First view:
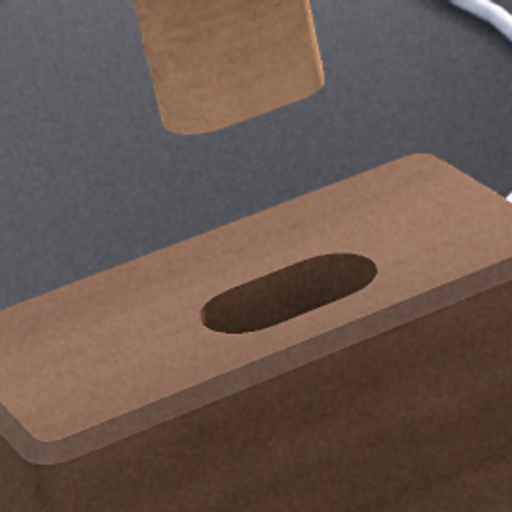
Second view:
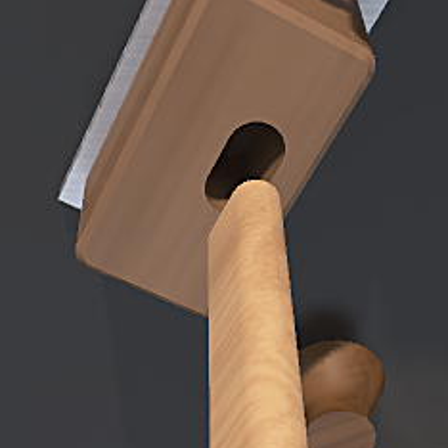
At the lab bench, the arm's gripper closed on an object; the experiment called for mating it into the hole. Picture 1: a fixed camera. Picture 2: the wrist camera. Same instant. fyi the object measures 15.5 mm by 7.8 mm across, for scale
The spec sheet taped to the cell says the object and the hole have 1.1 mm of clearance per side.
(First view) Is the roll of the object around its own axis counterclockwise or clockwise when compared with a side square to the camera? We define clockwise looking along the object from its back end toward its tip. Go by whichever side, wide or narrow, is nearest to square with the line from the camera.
Counterclockwise
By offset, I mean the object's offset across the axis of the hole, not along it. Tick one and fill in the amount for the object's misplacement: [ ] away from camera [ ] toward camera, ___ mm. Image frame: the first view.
Away from camera, 0.9 mm
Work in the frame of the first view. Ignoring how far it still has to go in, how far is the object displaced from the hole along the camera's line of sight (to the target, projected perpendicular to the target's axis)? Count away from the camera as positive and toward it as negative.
+0.9 mm
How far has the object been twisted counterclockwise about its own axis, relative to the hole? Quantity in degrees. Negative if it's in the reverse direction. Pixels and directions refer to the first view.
0
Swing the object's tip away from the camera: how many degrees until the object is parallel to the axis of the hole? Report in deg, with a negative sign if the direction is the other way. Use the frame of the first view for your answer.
0
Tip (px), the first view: (244, 101)
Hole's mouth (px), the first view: (288, 292)
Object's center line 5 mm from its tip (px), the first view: (232, 49)
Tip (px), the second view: (243, 223)
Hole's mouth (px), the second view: (244, 169)
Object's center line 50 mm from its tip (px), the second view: (255, 423)
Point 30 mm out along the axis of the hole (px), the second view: (250, 262)
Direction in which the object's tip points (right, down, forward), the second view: [0.01, -0.69, 0.73]
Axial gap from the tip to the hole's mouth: 19.2 mm
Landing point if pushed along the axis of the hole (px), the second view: (239, 166)
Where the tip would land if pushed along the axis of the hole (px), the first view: (285, 288)
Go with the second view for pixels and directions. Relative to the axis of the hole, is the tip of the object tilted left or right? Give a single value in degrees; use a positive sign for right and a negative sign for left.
0
